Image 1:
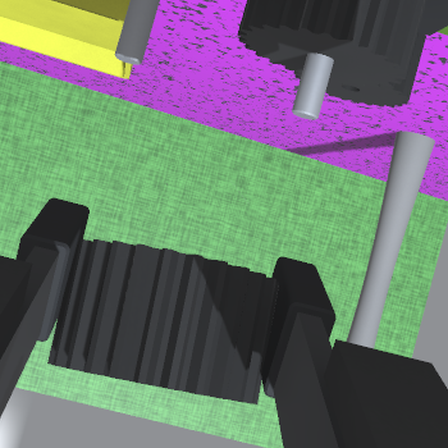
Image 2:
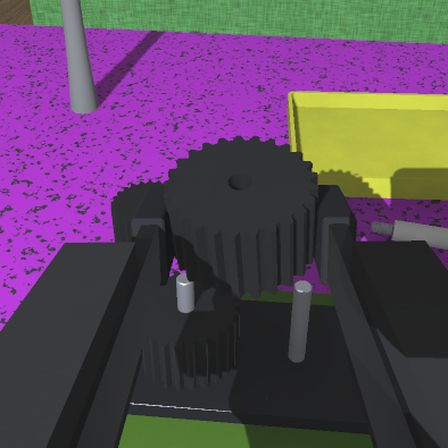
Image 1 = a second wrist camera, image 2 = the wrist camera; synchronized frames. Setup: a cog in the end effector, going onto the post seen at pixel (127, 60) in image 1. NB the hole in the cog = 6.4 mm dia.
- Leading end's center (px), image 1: (177, 264)
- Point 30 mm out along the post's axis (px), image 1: (89, 194)
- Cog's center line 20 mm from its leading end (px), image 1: (155, 372)
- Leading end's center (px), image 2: (244, 243)
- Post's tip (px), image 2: (303, 285)
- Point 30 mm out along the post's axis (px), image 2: (309, 215)
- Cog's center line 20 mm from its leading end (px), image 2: (240, 188)
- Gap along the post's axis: 39.2 mm
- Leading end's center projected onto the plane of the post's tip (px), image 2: (242, 342)
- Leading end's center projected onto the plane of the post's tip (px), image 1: (233, 63)
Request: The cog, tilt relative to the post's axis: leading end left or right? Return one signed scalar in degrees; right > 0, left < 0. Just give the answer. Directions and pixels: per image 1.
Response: -4
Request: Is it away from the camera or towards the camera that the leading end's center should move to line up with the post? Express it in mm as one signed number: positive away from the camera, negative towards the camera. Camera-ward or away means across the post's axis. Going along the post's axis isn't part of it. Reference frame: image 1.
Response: 25.7
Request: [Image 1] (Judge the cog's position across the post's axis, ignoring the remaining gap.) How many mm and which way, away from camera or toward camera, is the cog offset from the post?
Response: 25.7 mm toward the camera.
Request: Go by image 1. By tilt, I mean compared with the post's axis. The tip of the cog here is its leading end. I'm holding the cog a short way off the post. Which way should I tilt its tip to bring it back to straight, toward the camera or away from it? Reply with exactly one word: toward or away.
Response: toward
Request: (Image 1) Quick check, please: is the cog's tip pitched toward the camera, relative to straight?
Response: No
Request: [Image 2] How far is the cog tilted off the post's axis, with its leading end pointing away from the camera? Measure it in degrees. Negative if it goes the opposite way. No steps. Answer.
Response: 8
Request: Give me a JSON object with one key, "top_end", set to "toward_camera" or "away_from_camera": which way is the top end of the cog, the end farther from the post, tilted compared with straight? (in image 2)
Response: {"top_end": "toward_camera"}
